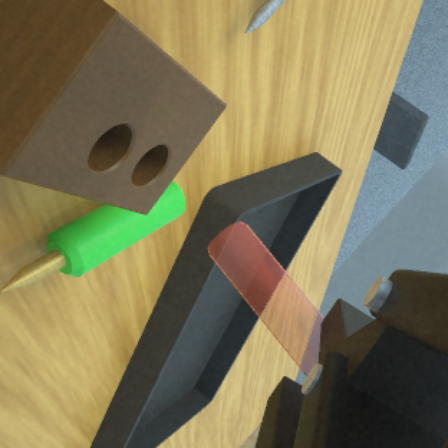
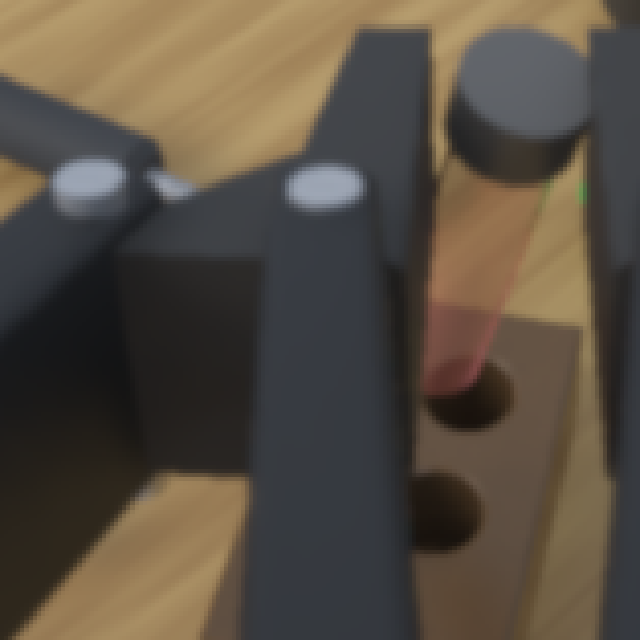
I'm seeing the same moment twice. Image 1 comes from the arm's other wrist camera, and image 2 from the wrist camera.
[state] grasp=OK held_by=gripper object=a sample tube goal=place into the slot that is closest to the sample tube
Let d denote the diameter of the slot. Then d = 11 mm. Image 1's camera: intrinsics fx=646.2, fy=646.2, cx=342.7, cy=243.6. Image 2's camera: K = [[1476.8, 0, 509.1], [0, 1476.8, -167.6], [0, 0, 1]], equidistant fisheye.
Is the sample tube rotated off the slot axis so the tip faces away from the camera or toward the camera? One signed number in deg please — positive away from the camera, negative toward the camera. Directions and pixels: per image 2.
3.9
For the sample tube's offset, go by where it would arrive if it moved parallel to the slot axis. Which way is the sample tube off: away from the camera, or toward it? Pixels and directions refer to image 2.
away
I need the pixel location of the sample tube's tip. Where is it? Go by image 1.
(225, 236)
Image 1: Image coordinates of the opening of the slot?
(112, 149)
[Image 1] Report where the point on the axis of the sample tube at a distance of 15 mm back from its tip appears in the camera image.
(273, 295)
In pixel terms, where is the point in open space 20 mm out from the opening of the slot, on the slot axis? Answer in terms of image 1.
(187, 209)
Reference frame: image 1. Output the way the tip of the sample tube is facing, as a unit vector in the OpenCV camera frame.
[-0.64, -0.75, 0.18]
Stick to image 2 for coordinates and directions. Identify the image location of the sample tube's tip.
(432, 358)
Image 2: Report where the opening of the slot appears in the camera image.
(435, 510)
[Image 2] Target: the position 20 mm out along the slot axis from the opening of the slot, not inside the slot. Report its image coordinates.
(427, 425)
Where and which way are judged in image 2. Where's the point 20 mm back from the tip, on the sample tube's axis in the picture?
(469, 251)
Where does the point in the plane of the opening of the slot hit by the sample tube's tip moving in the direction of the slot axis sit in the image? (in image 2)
(442, 486)
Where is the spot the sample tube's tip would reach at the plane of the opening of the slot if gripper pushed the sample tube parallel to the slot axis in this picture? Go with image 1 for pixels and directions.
(120, 153)
